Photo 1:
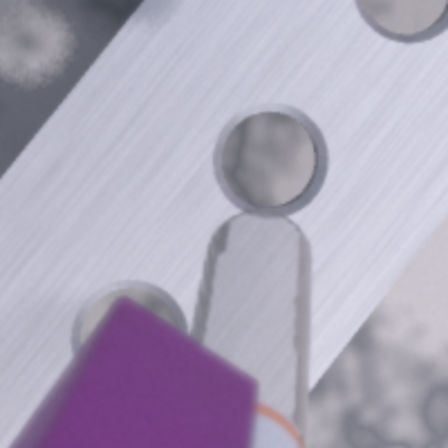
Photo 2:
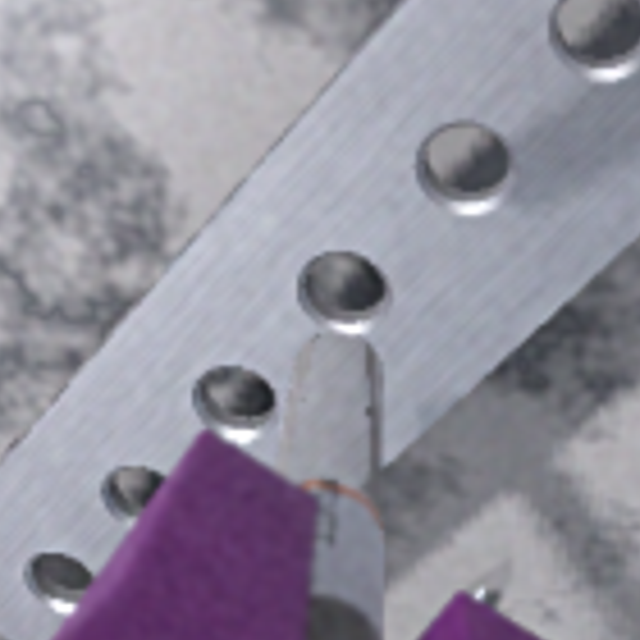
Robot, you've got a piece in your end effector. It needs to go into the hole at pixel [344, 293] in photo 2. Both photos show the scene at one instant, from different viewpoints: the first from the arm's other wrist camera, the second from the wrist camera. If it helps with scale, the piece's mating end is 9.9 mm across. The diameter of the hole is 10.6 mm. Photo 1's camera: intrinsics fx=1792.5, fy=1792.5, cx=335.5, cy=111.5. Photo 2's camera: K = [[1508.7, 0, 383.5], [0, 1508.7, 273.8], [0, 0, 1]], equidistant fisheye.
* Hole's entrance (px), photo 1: (271, 160)
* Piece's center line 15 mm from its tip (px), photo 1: (252, 320)
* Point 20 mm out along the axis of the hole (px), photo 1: (292, 170)
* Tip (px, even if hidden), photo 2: (337, 371)

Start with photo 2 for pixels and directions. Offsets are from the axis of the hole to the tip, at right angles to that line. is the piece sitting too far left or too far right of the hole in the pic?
too far right

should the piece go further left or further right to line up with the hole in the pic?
further left
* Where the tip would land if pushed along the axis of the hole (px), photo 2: (375, 244)
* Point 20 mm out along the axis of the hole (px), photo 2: (316, 382)
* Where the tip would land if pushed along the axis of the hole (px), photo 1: (233, 230)

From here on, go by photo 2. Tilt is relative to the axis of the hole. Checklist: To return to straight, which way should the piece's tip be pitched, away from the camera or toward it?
The tip should be pitched 16° toward the camera.
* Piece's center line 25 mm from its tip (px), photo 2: (330, 461)

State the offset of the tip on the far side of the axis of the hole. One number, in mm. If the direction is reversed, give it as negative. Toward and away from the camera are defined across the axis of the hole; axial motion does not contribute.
-8

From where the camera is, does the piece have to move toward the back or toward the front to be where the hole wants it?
back
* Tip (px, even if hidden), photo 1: (259, 256)

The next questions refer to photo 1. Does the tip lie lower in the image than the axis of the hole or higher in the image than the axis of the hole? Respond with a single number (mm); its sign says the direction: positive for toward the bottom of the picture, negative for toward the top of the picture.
8
